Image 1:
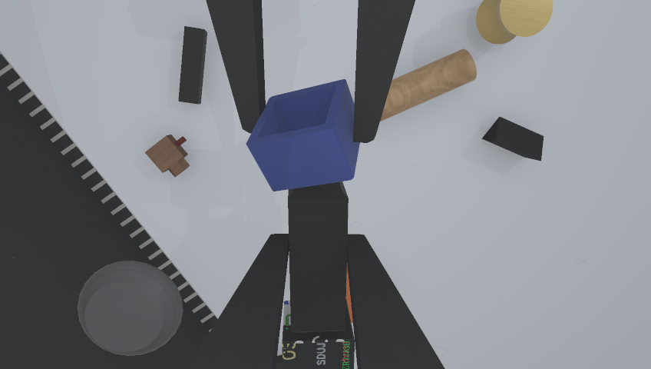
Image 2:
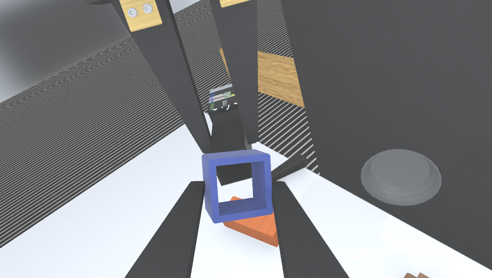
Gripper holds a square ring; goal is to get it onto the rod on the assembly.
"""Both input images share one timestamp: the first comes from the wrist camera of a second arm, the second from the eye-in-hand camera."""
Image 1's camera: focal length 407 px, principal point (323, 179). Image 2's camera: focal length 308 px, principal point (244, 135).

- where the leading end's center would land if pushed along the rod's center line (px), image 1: (319, 184)
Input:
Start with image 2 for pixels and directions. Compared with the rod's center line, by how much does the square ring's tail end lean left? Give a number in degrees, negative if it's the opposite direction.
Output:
-14
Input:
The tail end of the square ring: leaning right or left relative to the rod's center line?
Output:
right
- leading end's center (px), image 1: (319, 158)
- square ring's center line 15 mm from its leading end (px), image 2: (238, 185)
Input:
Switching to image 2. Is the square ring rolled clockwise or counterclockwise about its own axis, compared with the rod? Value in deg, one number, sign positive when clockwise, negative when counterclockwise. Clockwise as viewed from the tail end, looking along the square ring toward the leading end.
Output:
18
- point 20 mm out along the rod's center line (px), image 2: (233, 193)
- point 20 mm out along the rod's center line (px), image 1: (316, 129)
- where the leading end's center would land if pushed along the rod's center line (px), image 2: (231, 168)
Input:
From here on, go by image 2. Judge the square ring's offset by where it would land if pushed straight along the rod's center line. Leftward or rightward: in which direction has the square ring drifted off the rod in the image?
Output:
Leftward
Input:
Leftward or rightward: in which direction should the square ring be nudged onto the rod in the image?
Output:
Rightward
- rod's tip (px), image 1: (316, 183)
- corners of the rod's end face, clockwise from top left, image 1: (293, 177), (337, 176), (342, 191), (293, 191)
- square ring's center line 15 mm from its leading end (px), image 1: (303, 124)
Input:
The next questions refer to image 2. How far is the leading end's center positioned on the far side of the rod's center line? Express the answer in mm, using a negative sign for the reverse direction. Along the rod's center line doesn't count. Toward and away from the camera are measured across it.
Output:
-0.9
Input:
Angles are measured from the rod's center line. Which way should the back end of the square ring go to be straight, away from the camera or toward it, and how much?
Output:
Away from the camera, 25 degrees.
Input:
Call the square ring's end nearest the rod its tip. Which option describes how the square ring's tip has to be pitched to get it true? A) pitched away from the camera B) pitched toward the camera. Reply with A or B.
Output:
B
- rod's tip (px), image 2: (232, 169)
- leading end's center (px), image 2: (231, 179)
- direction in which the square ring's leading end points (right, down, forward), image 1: [0.33, 0.73, 0.59]
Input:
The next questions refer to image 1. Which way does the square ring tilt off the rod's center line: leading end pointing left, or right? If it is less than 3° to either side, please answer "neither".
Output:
right
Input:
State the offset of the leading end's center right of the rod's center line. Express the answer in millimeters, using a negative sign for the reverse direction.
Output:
0.8
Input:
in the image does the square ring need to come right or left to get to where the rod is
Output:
left
